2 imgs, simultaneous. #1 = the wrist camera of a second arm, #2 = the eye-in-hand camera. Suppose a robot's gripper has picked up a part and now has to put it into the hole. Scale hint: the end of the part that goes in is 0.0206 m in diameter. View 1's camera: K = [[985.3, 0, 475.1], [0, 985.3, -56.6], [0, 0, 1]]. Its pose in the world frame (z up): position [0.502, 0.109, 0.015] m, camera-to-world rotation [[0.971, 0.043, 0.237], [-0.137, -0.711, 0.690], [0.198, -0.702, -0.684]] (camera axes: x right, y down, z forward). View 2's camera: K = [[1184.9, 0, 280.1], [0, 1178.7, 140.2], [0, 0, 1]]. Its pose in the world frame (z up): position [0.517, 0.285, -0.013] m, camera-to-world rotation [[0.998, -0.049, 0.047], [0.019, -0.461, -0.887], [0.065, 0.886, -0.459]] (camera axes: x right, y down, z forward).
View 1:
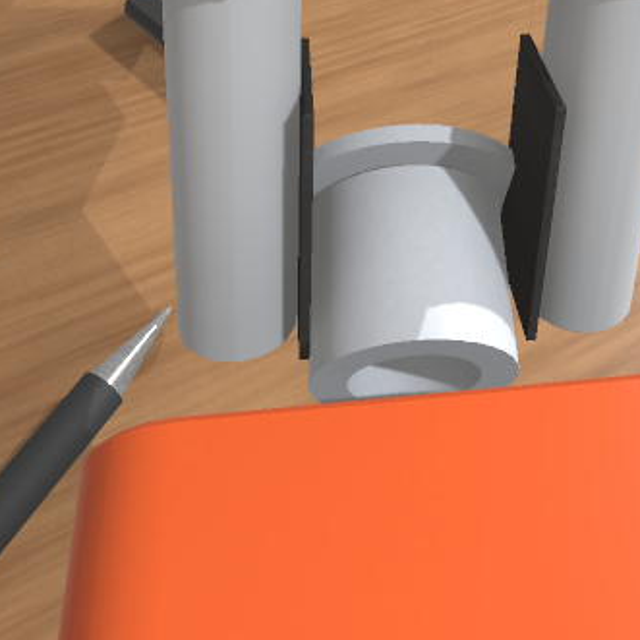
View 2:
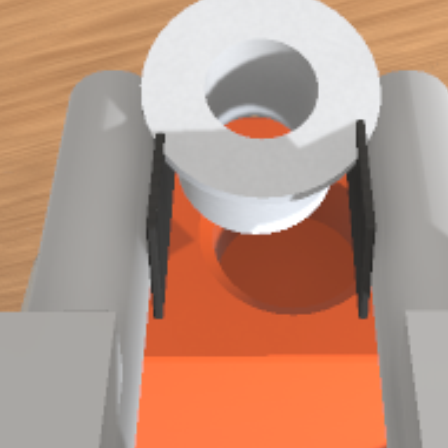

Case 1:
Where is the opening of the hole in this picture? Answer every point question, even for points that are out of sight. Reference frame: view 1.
(490, 486)
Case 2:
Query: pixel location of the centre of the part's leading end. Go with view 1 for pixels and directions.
(414, 380)
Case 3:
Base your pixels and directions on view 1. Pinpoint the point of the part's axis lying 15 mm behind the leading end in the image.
(407, 237)
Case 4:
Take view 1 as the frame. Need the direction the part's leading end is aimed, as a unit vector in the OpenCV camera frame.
[0.10, 0.73, -0.67]
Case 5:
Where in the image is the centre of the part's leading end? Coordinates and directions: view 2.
(255, 161)
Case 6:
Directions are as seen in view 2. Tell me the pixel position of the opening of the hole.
(292, 229)
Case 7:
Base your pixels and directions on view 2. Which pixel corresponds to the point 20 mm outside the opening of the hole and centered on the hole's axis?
(295, 153)
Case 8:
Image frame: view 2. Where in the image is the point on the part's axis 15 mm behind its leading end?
(259, 109)
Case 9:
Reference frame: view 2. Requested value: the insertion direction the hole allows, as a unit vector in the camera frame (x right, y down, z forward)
[-0.01, 0.54, 0.84]
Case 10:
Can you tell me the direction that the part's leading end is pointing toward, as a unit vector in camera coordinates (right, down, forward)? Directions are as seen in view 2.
[-0.06, 0.43, 0.90]
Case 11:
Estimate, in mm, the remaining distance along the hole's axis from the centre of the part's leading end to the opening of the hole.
11.8 mm
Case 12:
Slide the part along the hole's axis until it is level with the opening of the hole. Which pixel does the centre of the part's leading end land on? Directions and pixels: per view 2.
(255, 204)
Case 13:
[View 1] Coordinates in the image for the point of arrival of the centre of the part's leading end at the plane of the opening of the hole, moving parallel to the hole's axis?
(428, 510)
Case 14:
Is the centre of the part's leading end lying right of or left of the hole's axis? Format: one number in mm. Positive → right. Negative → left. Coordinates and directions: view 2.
-5.2
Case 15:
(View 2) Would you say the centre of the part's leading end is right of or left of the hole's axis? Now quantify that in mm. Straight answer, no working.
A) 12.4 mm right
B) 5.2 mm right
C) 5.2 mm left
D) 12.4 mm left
C
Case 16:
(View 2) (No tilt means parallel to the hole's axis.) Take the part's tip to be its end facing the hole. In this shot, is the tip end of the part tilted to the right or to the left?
It's tilted to the left.
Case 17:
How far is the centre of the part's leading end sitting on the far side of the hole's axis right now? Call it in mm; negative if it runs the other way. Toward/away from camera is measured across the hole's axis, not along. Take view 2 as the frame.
+3.8
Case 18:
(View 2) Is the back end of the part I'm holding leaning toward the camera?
Yes.
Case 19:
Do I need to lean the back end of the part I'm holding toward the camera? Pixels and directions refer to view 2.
No.
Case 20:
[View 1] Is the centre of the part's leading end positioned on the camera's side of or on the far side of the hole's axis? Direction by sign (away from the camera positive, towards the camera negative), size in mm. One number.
+3.0
